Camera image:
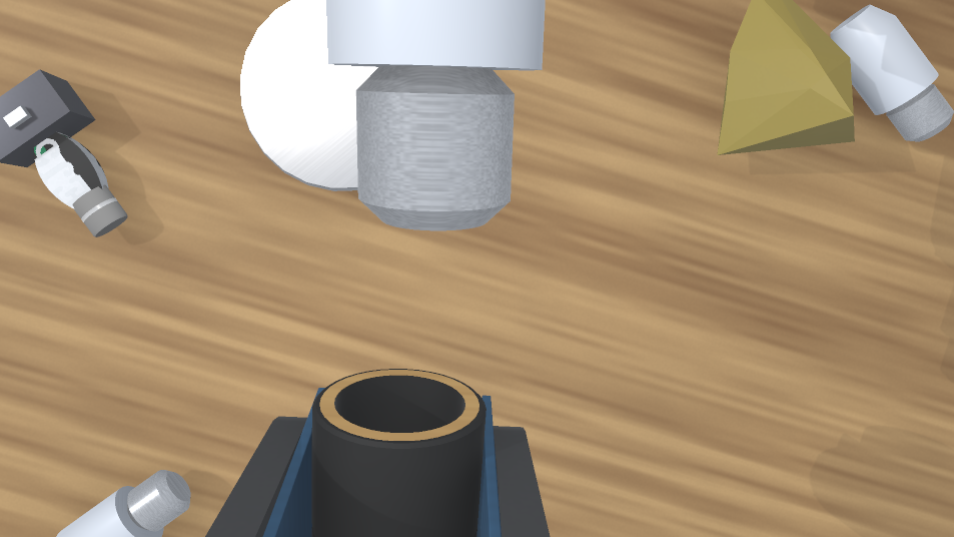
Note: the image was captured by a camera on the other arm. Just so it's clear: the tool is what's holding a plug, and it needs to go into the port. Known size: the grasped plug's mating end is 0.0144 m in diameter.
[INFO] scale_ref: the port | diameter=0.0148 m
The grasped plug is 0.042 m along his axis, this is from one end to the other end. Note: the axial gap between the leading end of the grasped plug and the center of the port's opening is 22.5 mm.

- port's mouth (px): x=400, y=401
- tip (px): x=434, y=219
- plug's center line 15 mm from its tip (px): x=436, y=55
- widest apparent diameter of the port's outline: 131 px
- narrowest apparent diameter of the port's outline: 58 px
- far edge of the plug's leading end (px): x=434, y=210
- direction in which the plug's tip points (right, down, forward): [-0.03, 0.96, 0.27]
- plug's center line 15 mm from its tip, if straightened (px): x=442, y=56
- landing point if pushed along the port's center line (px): x=424, y=432
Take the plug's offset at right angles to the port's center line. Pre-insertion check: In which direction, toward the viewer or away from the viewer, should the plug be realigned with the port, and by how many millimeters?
Away from the viewer, 7.0 mm
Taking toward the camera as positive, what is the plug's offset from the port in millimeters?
7.0 mm
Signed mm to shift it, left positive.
2.7 mm
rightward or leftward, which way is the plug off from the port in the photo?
rightward
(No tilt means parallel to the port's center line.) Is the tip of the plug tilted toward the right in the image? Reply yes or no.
yes
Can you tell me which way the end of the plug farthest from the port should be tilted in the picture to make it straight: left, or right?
Right
